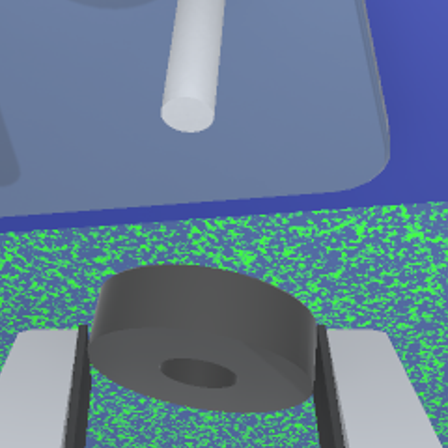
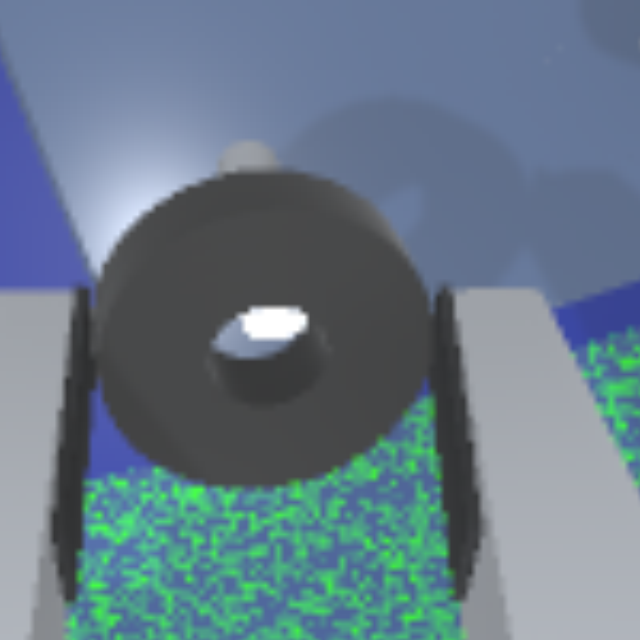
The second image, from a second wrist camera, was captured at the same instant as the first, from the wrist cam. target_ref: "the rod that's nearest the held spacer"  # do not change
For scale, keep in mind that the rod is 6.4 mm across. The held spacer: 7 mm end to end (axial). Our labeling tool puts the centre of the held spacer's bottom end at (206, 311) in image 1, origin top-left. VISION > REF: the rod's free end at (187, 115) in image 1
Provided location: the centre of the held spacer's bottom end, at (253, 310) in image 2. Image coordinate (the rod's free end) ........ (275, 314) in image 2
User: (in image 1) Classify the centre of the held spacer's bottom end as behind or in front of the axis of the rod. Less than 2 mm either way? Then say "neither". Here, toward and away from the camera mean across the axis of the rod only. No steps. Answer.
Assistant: behind
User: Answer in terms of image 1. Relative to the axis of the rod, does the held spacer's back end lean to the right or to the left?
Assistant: left
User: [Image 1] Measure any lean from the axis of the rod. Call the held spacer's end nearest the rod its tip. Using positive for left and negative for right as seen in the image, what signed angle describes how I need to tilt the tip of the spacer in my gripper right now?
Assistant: 2.9°
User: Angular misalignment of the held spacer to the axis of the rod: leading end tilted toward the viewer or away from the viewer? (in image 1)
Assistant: toward
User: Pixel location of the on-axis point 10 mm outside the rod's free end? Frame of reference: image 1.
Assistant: (178, 184)
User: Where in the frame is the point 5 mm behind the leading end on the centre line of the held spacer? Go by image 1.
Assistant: (200, 355)
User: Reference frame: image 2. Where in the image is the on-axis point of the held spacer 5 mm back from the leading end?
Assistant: (264, 344)
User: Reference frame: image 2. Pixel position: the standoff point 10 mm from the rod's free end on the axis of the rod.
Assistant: (289, 386)
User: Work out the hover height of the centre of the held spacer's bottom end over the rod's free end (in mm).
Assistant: 16.6 mm
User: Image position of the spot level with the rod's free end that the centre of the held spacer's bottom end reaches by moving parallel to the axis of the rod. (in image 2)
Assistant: (233, 190)
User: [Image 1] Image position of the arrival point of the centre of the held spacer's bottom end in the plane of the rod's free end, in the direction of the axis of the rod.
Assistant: (217, 190)
